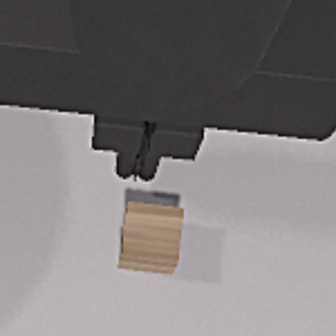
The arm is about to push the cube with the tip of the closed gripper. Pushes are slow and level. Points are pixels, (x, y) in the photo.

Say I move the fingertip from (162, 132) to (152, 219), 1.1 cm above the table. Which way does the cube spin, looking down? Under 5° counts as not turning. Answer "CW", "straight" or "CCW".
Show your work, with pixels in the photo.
In the photo, it goes mostly down.
The center of mass is at (150, 239).
The push's line passes through the center of mass.
Pushing down, through the center of mass, slides it with almost no turn.
Answer: straight
